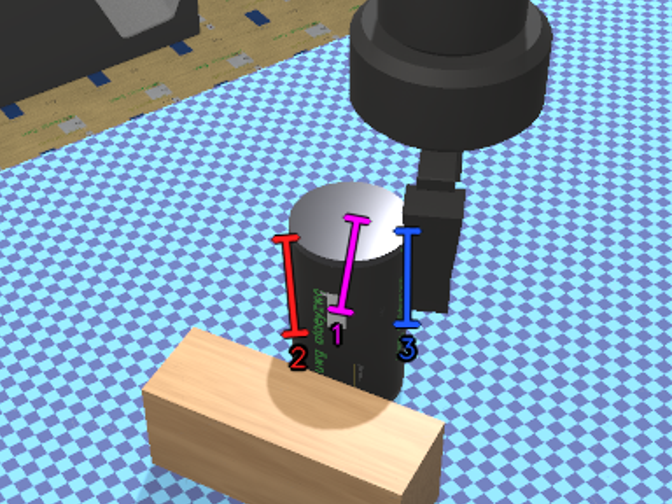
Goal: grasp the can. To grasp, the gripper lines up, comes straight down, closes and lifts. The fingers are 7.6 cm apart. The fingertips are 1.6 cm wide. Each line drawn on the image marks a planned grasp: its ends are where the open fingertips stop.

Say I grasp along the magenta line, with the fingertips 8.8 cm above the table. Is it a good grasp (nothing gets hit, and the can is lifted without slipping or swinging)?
Yes
